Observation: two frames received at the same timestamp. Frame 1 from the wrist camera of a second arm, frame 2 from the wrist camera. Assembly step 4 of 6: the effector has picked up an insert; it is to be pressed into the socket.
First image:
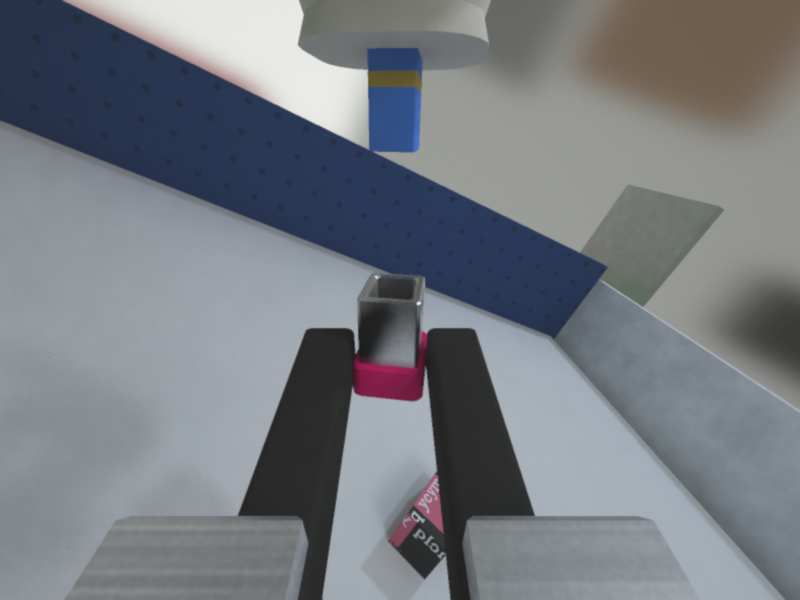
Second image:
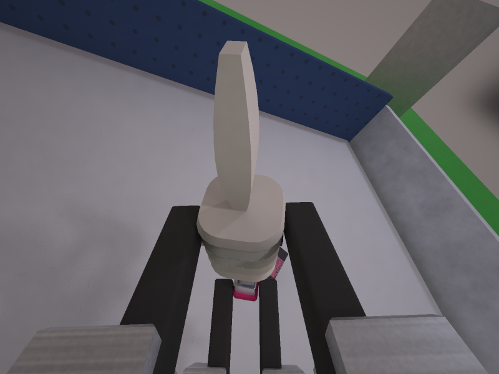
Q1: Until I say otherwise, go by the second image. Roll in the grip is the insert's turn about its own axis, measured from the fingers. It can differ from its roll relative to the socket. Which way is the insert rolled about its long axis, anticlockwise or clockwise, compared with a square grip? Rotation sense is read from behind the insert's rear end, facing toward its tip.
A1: clockwise
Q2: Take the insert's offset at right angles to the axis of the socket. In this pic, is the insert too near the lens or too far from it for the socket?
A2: Too near
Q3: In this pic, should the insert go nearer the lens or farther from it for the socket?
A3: Farther
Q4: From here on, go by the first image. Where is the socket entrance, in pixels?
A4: (393, 286)
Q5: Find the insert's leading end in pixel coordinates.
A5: (395, 151)
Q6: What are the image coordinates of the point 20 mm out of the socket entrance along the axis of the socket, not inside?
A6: (394, 192)
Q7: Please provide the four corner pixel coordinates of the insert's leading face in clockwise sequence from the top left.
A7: (370, 151), (380, 149), (418, 150), (413, 152)
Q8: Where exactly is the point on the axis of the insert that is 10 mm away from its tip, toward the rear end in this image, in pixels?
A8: (396, 87)
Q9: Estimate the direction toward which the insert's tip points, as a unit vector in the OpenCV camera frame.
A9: [-0.02, 0.91, 0.42]
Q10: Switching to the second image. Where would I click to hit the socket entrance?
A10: (246, 273)
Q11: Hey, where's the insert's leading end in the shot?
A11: (245, 259)
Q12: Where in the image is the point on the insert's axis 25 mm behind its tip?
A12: (244, 236)
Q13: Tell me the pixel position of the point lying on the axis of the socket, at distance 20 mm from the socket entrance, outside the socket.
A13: (245, 261)
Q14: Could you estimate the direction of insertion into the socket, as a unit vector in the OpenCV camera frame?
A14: [0.01, 0.64, 0.77]
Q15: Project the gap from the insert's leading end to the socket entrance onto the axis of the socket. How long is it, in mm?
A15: 27.7 mm
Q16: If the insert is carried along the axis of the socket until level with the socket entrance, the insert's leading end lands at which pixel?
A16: (246, 276)
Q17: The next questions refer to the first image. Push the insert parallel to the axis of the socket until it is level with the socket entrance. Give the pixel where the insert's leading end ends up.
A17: (393, 289)
